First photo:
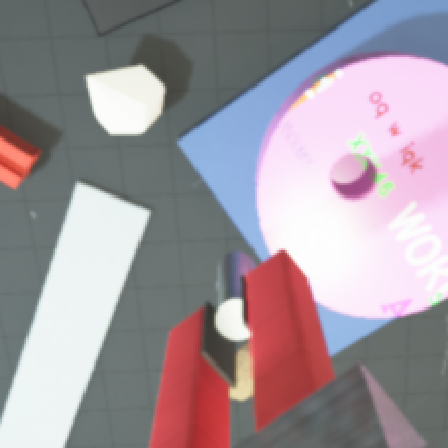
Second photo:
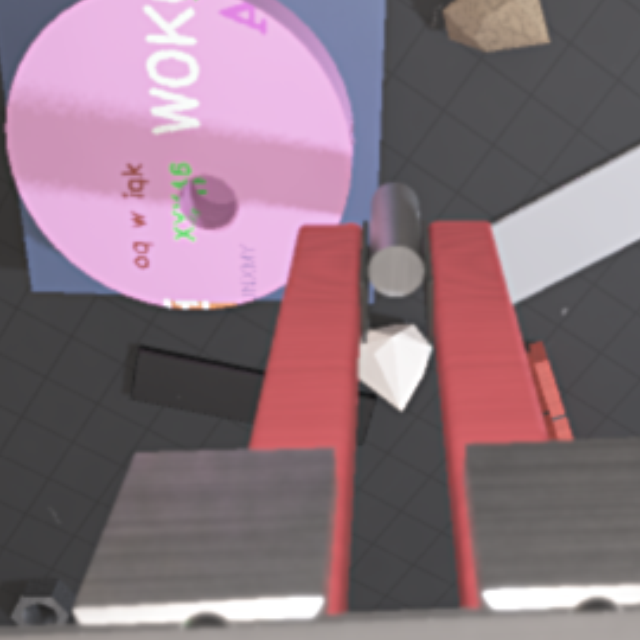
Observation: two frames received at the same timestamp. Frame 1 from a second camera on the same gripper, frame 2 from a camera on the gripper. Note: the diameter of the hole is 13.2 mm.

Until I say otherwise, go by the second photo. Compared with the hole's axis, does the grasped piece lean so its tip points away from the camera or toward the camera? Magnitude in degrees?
0°
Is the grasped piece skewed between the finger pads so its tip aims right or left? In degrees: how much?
0°
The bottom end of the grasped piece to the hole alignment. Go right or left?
left
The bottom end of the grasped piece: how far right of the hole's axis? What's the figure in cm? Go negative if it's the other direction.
4.18
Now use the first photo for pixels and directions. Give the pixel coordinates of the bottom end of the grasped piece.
[236, 268]
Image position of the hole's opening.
[354, 176]
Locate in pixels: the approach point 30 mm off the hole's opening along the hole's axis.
[372, 204]
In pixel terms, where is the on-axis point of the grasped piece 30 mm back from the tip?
[237, 308]
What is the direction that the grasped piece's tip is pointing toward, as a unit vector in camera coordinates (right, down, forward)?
[-0.06, -0.45, 0.89]
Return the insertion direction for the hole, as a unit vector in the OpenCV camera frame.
[-0.06, -0.45, 0.89]
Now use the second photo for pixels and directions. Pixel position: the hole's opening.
[207, 204]
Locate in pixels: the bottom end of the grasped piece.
[394, 204]
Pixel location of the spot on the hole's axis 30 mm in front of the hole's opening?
[182, 256]
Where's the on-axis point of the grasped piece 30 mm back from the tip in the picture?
[395, 256]
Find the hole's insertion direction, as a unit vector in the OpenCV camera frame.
[-0.06, -0.45, 0.89]
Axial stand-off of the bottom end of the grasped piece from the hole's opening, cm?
0.27 cm
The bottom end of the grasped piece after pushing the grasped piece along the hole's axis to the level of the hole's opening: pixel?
[394, 200]
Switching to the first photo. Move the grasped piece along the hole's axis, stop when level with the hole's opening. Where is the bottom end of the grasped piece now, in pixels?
[236, 265]
